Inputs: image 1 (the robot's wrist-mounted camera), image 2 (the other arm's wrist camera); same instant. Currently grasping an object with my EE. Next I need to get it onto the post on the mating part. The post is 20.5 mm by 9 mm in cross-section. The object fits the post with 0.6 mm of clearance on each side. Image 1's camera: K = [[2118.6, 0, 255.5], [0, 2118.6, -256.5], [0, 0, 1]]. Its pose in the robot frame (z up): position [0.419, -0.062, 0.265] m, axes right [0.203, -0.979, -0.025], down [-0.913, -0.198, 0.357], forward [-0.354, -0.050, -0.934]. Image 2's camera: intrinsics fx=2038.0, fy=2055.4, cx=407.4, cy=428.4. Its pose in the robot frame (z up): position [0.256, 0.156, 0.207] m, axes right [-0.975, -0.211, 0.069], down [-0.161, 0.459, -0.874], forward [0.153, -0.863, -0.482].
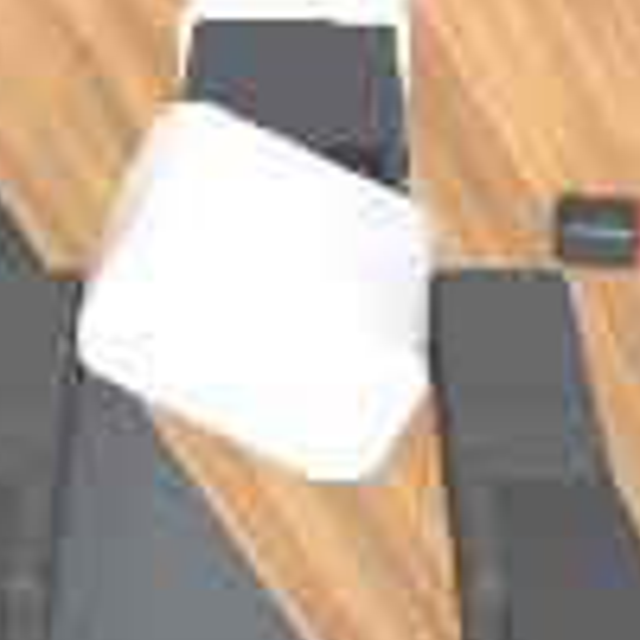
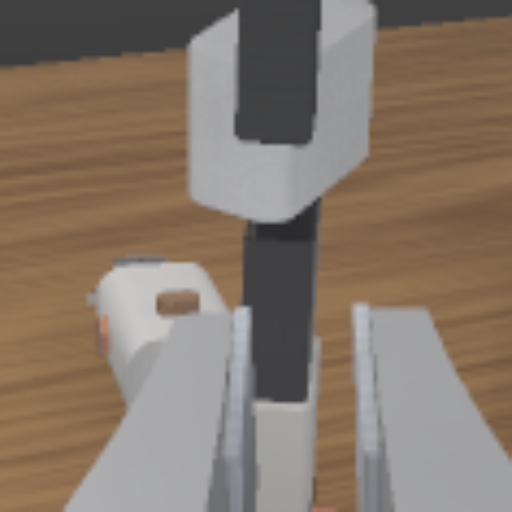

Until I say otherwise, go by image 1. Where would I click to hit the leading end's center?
[275, 216]

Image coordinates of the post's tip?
[292, 185]

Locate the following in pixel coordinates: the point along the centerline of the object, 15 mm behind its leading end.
[255, 321]

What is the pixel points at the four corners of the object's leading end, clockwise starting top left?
[174, 84], [450, 217], [372, 342], [103, 214]

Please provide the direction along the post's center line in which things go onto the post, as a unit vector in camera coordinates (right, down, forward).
[0.02, -0.36, 0.93]

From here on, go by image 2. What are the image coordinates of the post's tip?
[284, 211]

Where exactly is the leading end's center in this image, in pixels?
[280, 173]

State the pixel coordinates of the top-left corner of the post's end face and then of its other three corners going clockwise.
[255, 179], [322, 183], [314, 246], [242, 241]

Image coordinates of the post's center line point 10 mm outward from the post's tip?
[287, 138]

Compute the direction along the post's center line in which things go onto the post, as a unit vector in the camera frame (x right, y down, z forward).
[-0.07, 0.87, 0.48]

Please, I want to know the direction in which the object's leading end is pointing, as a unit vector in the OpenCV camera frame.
[-0.06, 0.83, 0.56]

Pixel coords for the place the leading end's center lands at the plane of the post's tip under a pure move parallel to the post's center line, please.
[278, 215]

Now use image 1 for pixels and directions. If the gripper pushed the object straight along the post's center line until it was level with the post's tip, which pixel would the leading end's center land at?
[276, 179]

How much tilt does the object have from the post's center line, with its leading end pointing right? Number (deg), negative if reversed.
5.0

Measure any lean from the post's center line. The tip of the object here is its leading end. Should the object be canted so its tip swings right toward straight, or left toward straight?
Left

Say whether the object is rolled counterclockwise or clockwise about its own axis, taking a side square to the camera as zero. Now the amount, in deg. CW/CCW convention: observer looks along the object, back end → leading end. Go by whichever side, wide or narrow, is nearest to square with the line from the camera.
clockwise, 17.0°

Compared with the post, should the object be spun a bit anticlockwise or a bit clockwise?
anticlockwise

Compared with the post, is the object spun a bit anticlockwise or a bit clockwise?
clockwise

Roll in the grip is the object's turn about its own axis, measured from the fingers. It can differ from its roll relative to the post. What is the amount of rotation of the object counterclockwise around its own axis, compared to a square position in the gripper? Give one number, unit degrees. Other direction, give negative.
-25.8

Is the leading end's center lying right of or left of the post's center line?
left

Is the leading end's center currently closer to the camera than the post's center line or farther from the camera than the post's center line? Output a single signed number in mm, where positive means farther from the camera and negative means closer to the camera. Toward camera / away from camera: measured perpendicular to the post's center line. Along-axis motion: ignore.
-0.6
